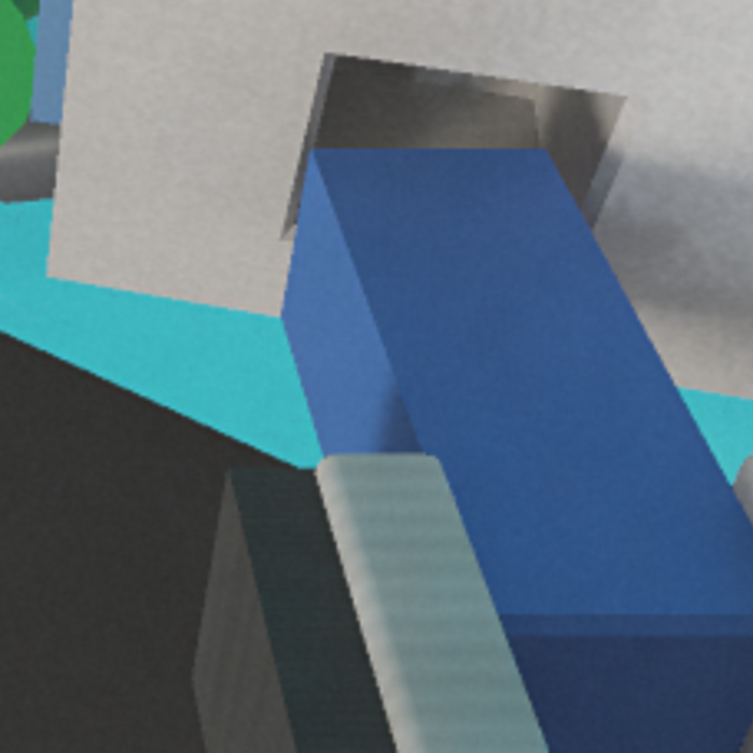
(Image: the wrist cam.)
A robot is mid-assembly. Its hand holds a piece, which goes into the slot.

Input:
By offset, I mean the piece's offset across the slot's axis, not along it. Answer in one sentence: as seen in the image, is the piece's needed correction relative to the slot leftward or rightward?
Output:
Its needed correction is rightward.

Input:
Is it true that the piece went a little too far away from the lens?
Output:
Yes

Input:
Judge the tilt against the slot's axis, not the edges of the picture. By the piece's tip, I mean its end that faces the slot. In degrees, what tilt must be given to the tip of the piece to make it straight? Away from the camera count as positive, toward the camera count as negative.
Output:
-6°

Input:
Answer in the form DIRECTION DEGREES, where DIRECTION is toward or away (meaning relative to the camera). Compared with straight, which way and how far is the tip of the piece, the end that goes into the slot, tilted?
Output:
away 6

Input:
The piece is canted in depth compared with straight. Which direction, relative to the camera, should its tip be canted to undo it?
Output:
Toward the camera

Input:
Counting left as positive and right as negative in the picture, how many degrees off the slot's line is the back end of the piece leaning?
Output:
-14°
